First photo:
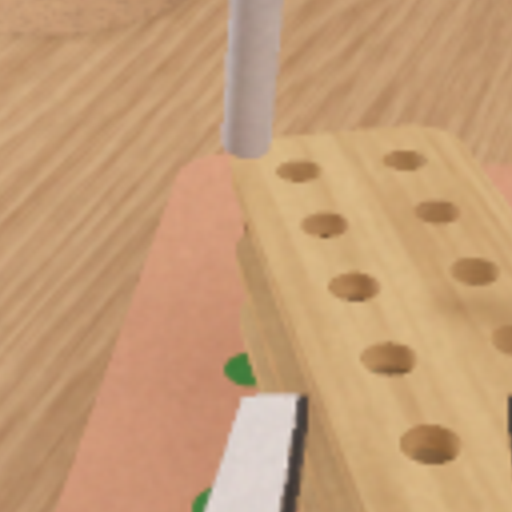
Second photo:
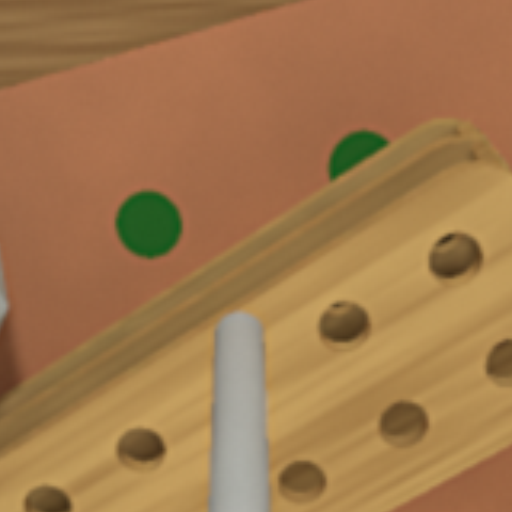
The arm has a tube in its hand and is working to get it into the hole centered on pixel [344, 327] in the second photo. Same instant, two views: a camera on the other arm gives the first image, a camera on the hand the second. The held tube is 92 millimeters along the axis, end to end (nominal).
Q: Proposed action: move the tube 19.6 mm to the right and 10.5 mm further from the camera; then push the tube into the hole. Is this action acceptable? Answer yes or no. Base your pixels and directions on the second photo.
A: No. Swing the tube's back end 7.0 deg nearer to the camera, pivoting on its tip. Then make that move, and guide it straight in.
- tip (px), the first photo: (246, 148)
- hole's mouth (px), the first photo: (325, 224)
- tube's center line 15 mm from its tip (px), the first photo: (251, 71)
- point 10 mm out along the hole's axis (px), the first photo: (324, 181)
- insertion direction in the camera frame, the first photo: [-0.04, 0.77, 0.64]
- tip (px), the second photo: (239, 333)
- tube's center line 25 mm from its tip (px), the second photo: (239, 404)
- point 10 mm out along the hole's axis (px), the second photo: (348, 345)
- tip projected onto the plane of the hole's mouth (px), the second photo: (239, 288)
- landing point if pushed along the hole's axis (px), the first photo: (252, 267)
